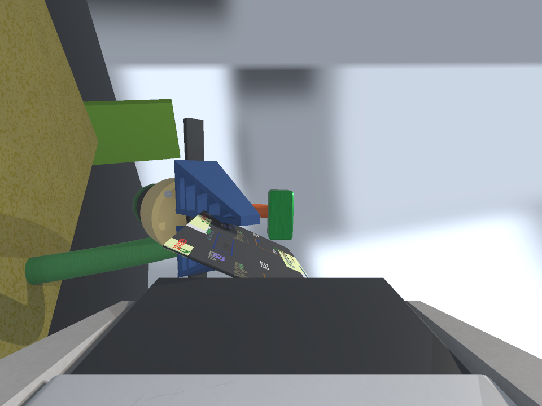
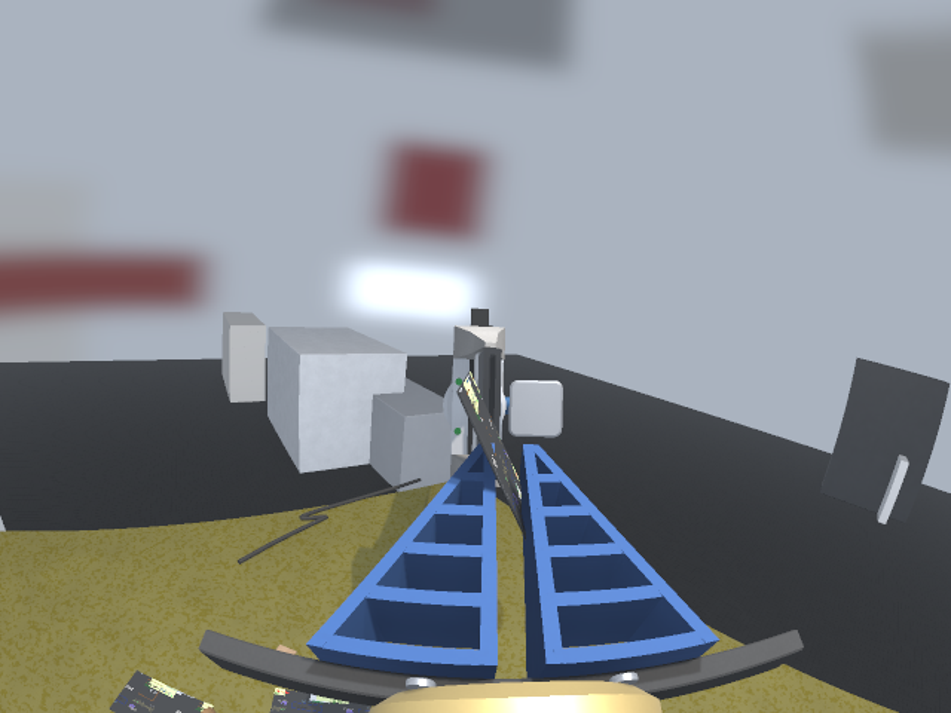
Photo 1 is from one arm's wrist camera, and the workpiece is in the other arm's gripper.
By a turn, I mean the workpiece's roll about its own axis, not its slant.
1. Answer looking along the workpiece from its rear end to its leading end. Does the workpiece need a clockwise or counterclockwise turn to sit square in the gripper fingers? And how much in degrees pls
26 degrees clockwise

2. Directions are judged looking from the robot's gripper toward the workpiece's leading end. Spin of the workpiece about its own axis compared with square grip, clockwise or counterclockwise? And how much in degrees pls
26 degrees counterclockwise

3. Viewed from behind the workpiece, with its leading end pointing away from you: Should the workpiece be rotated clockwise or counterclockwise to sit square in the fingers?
Clockwise

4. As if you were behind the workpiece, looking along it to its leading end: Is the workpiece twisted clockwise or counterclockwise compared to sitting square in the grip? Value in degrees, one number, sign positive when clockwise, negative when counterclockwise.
-26
